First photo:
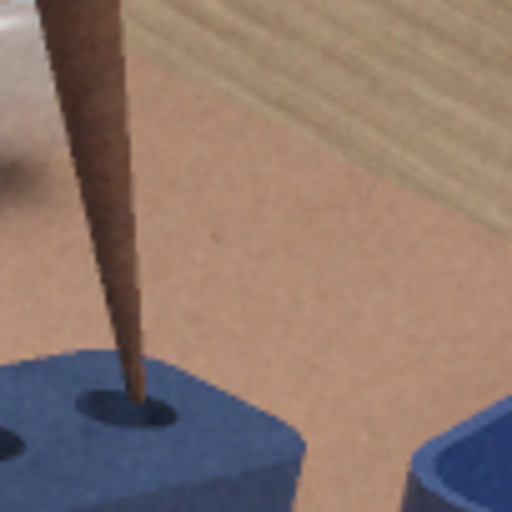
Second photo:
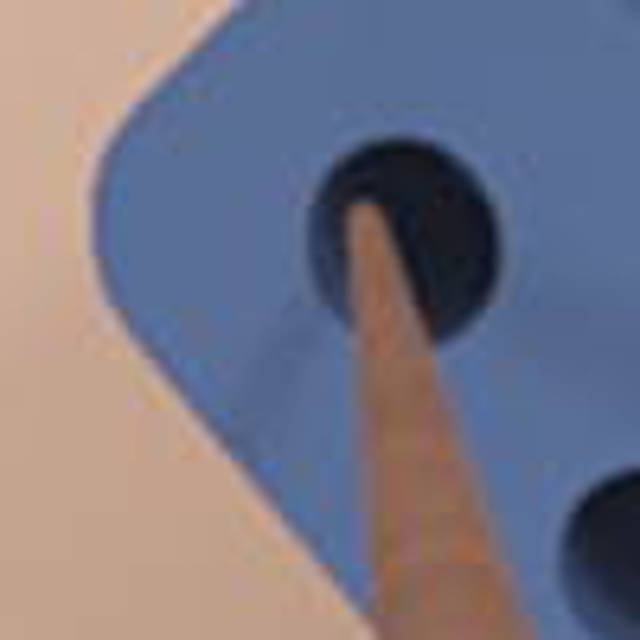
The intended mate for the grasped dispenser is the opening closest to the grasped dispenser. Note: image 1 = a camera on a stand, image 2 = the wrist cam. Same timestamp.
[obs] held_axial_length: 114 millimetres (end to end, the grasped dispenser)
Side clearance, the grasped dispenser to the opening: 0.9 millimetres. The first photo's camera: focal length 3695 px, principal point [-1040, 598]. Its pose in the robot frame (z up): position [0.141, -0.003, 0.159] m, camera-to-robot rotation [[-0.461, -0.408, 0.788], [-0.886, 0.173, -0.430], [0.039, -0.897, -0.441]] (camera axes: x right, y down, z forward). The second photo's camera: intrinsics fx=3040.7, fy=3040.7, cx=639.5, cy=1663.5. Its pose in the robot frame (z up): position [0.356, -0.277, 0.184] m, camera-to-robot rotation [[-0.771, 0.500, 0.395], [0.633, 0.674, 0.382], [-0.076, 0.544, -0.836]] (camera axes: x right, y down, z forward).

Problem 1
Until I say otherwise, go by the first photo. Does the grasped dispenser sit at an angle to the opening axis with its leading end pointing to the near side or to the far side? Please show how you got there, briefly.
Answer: If it were straight, the grasped dispenser would be seen about 69° from end-on
It's seen about 54° from end-on
Its rear end leans 69 - 54 = 15° to the near side, so its leading end points to the far side
Answer: far side

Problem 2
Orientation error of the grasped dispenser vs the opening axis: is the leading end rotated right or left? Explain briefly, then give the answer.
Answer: Leading end at [137, 399]
30 mm back along its center line: [100, 150]
If it were straight, that would be at [192, 117]
The difference has a component of 83.2 px left
At about 10.59 px/mm, that's 83.2 / 10.59 = 7.9 mm
Its rear end leans asin(7.9 / 30) = 15° that way, so its leading end points right
Answer: right

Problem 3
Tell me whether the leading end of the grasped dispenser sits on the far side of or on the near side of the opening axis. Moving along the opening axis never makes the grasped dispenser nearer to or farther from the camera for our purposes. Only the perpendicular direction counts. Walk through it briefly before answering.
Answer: Leading end at [137, 399], opening at [126, 409]
Gap along the axis ≈ 0.5 mm
Pushed straight in, it lands at [136, 403]
Its miss has a component of 7.4 px to the far side
Scale that way ≈ 3.61 px/mm
Offset = 7.4 / 3.61 = 2.0 mm
Answer: far side
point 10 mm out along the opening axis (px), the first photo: [143, 317]
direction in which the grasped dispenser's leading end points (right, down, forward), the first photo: [0.30, 0.77, 0.56]
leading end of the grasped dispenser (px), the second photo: [365, 221]
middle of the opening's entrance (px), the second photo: [404, 246]
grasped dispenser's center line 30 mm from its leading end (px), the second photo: [429, 530]
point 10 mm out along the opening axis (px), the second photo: [375, 277]
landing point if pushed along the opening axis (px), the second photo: [366, 220]

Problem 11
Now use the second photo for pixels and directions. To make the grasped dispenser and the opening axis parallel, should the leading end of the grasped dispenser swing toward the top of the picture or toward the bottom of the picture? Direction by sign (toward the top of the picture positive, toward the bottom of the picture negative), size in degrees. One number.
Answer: -17

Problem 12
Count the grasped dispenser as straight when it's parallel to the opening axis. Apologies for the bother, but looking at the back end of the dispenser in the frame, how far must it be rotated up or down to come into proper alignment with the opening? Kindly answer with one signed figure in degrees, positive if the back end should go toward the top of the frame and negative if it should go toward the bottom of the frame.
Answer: +17°
